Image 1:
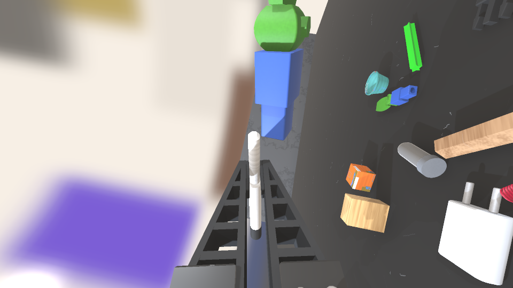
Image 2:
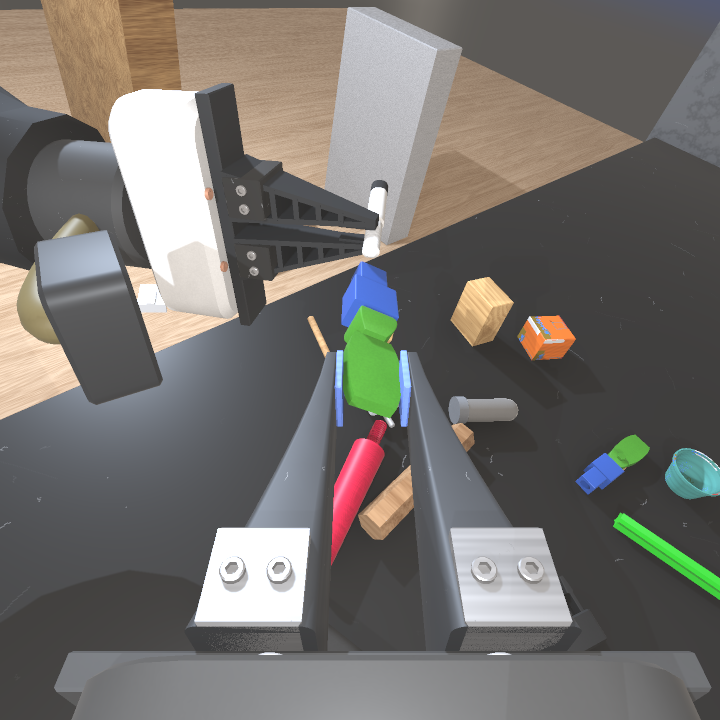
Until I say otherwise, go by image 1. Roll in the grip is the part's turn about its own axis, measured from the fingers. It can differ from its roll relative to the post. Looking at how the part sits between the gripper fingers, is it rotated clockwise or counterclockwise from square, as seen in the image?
Clockwise

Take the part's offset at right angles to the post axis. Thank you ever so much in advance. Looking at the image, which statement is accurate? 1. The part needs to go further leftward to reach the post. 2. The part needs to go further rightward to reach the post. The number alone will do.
1

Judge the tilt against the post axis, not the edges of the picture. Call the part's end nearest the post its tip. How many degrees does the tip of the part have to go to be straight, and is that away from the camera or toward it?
5°, away from the camera

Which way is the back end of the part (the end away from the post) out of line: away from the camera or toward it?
Away from the camera

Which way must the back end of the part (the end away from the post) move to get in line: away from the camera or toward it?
Toward it

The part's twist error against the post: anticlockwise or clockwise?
The twist error is clockwise.
